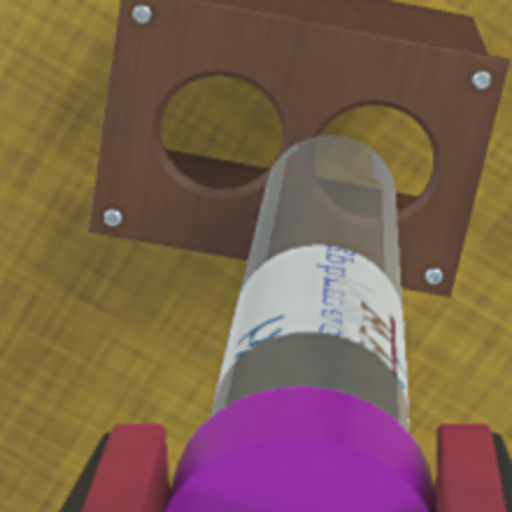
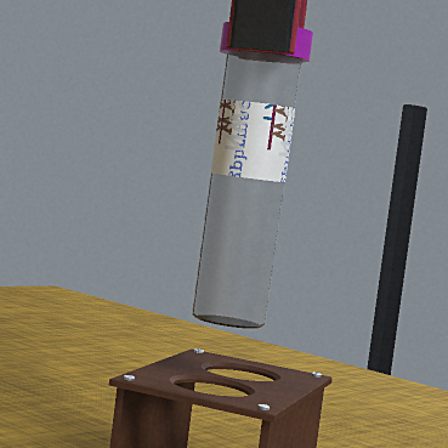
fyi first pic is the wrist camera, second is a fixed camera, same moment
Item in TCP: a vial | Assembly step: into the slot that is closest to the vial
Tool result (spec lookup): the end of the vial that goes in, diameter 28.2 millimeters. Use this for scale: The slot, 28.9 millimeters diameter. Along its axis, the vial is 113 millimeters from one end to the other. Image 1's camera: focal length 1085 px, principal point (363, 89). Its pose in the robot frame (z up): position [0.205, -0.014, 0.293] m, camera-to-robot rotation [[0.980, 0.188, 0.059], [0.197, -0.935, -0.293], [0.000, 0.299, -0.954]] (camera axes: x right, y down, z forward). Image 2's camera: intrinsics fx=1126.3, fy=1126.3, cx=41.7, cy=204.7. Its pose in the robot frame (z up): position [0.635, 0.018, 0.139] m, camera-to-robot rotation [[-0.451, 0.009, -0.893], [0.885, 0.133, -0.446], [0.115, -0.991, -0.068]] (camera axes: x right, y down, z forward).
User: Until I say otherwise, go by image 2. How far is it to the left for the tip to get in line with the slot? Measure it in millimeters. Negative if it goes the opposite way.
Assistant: +3.0
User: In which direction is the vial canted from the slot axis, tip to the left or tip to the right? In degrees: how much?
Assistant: left, 0.5°
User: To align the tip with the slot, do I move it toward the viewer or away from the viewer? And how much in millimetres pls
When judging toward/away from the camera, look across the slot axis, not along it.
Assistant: toward, 9.3 mm
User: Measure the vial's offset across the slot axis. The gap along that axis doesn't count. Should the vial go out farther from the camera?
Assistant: No
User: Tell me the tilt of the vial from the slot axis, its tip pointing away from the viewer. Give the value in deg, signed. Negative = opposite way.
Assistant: -0.3
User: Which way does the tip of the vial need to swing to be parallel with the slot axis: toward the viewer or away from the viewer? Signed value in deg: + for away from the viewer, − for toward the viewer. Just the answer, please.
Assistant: +0.3
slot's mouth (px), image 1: (373, 164)
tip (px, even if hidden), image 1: (330, 194)
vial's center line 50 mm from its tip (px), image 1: (321, 305)
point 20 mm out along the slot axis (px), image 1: (374, 197)
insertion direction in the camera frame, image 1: [0.00, -0.30, 0.95]
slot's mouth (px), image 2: (212, 385)
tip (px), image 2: (228, 321)
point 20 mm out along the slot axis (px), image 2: (218, 333)
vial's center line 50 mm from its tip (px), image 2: (245, 192)
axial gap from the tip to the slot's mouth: 23.5 mm
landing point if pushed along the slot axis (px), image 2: (220, 381)
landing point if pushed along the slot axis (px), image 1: (333, 156)
